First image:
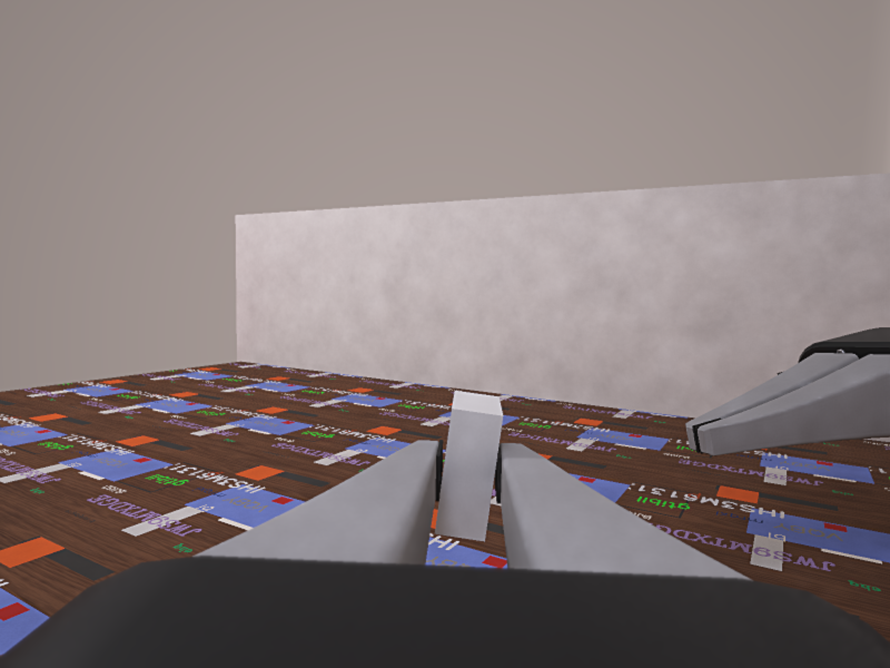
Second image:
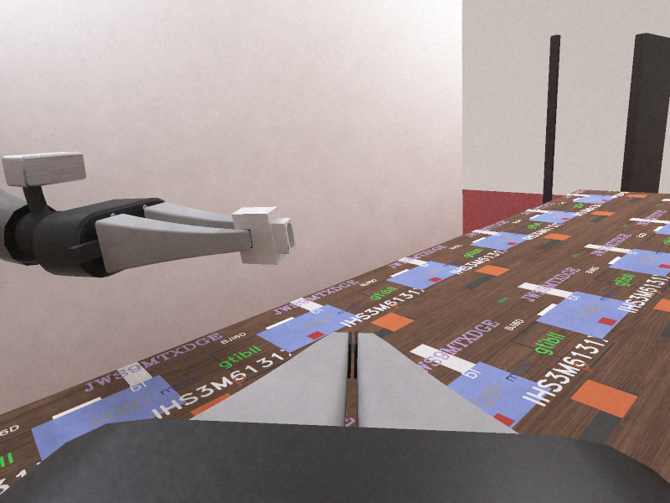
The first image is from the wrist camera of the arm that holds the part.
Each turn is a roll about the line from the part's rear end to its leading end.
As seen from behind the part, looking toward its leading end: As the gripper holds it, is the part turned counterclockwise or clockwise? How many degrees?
clockwise, 6.5°

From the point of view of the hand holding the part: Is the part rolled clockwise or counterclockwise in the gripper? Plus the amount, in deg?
clockwise, 6.5°

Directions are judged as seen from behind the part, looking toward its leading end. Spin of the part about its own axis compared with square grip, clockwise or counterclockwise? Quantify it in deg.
clockwise, 6.5°
